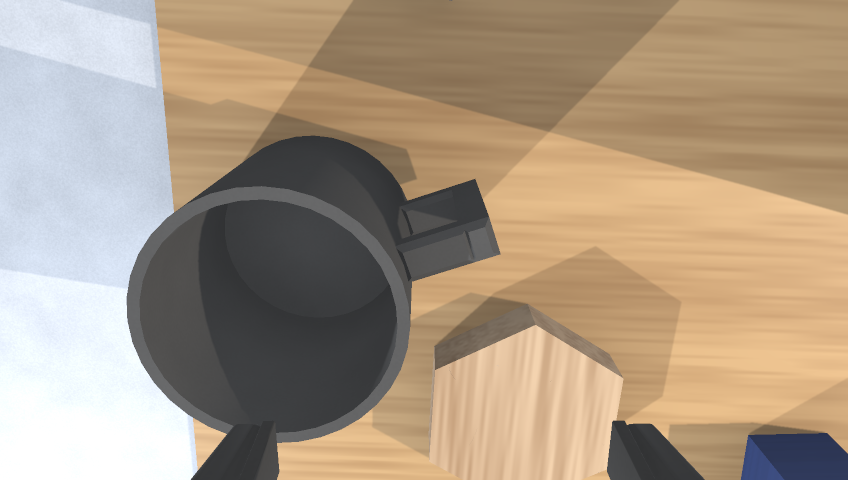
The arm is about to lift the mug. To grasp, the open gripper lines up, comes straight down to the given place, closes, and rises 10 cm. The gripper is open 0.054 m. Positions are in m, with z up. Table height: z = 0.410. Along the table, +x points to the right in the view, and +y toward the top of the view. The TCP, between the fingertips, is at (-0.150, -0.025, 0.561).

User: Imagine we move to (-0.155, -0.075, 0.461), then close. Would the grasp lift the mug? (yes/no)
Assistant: no

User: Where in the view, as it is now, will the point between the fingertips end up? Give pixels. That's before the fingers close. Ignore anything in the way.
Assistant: (418, 382)
